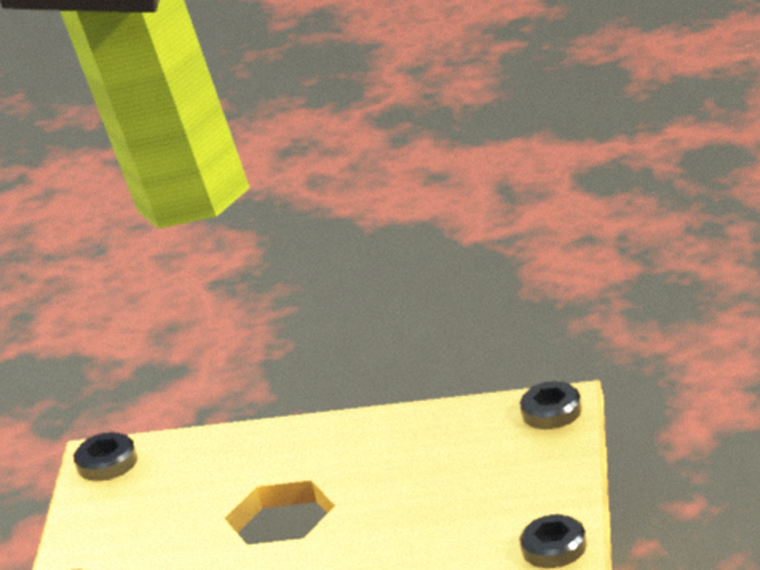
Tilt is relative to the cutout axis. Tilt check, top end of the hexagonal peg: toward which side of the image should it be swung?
Right

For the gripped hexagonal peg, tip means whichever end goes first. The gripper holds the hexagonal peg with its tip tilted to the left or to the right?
The tip is tilted to the right.

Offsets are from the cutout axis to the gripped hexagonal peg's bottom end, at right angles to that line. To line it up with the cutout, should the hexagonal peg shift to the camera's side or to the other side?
the camera's side

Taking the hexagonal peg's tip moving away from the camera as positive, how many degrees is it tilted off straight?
-4°
